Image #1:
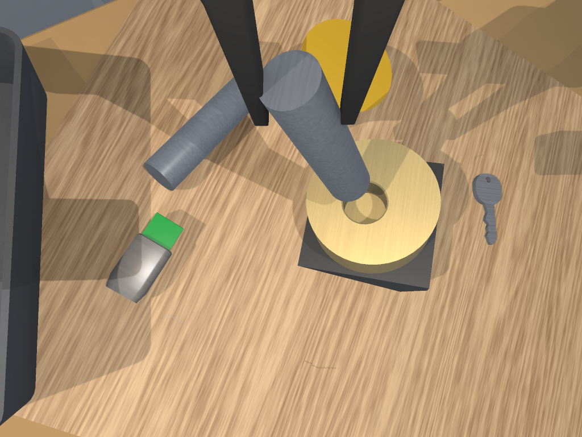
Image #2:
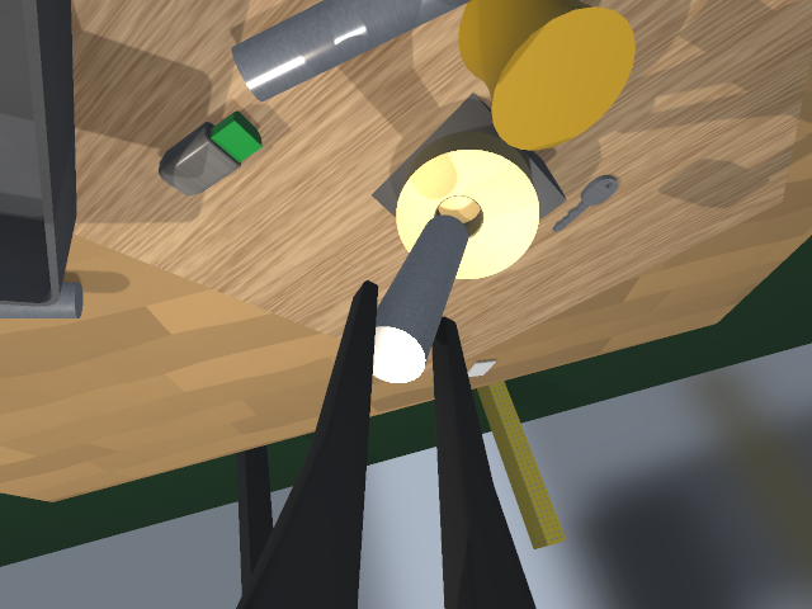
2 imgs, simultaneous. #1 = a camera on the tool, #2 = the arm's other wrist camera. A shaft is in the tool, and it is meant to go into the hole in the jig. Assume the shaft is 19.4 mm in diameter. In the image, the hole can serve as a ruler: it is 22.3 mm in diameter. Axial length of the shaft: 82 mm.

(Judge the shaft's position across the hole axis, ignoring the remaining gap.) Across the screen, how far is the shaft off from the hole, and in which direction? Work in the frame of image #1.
7 mm to the left
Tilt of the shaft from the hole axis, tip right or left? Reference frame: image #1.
right
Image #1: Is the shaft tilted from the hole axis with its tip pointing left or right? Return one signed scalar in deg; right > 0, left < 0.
9
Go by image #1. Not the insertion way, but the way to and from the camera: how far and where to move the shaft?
1 mm closer to the camera
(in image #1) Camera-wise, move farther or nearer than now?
Nearer
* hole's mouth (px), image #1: (364, 201)
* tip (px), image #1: (348, 181)
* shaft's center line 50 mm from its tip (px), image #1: (319, 131)
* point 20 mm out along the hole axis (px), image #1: (364, 188)
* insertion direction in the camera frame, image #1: [0.17, 0.28, 0.95]
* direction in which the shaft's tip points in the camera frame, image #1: [0.33, 0.26, 0.91]
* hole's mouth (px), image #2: (458, 218)
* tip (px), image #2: (445, 236)
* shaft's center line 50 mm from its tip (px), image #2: (417, 296)
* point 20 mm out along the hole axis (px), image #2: (457, 239)
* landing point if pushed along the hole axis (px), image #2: (448, 209)
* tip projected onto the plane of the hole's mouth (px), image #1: (350, 200)
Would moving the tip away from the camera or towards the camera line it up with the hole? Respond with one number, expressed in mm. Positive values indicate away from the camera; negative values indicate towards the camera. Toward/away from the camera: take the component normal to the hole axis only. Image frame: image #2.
5
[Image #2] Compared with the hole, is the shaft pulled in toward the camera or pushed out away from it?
Pulled in
